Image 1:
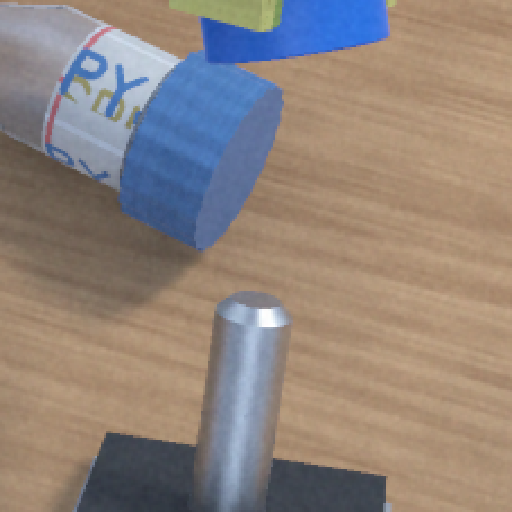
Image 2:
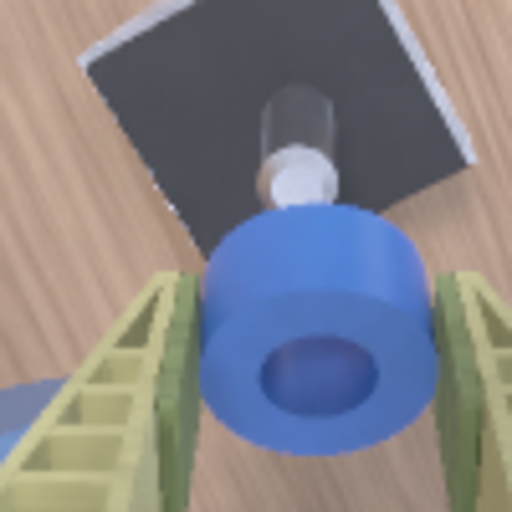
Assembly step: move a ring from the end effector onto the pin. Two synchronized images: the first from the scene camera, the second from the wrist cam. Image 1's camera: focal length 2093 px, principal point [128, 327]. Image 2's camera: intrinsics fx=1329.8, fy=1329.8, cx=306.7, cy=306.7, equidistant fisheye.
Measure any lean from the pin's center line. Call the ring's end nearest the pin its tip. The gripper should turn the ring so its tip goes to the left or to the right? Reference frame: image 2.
So the tip goes to the right.
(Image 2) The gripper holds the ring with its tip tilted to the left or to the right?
The tip is tilted to the left.
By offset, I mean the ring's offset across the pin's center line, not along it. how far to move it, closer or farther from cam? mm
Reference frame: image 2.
farther, 2.2 mm
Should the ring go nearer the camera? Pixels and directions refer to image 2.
No
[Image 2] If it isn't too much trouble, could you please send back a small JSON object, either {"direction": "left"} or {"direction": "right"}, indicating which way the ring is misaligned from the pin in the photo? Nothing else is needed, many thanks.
{"direction": "right"}
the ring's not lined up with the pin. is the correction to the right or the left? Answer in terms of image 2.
to the left
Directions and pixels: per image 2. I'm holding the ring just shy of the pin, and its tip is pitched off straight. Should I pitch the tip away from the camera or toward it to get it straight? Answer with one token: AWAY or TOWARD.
AWAY
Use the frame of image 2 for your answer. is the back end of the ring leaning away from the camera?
yes
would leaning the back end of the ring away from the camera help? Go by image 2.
no
